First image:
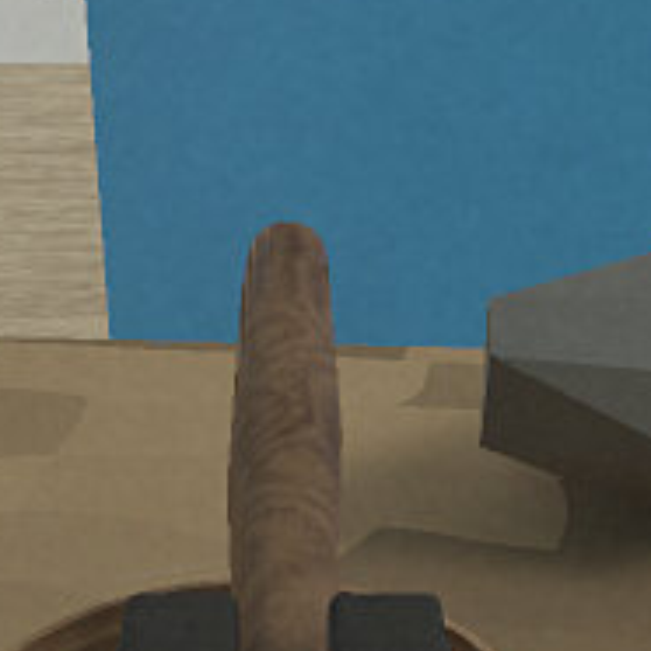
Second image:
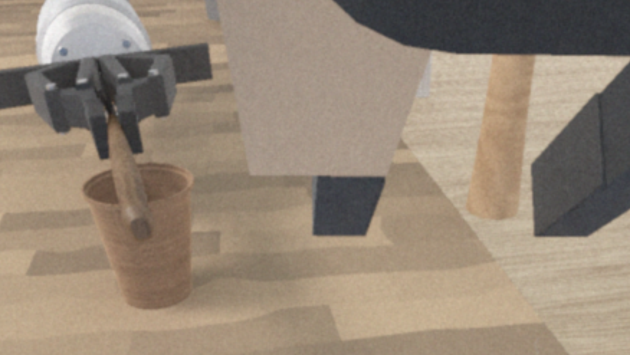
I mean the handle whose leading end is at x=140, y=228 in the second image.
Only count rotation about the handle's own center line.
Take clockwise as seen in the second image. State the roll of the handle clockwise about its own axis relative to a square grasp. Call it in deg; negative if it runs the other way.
-11
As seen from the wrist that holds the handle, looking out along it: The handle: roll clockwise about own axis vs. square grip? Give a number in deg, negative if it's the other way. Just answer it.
11
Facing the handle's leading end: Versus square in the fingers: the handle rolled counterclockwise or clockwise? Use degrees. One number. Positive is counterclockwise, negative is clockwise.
11
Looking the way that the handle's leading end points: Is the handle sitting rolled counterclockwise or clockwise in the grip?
Clockwise
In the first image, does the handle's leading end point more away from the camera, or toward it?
Away
